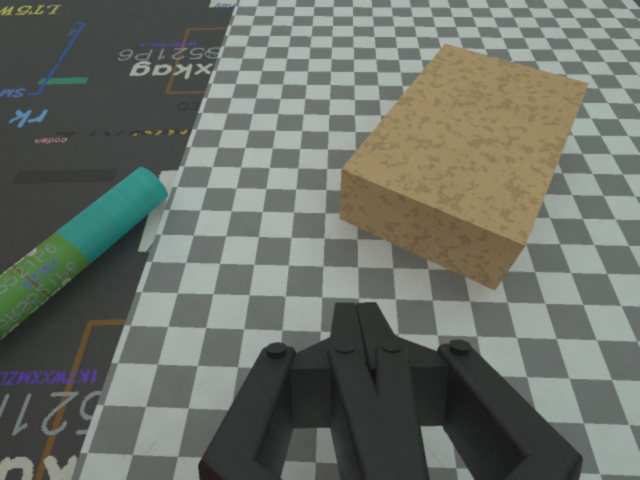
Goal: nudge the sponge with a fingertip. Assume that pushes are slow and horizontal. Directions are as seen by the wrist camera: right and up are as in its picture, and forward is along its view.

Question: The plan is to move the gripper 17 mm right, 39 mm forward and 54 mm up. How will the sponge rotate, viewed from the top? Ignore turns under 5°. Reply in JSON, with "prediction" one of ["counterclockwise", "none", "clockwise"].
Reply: {"prediction": "clockwise"}

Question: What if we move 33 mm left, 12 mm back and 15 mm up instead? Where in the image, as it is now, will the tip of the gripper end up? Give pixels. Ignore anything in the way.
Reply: [238, 280]

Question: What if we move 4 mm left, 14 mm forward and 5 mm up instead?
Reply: [339, 303]

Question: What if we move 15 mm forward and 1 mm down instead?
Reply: [351, 318]

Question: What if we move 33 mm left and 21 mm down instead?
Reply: [245, 395]

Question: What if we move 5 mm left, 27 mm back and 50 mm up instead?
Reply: [343, 134]
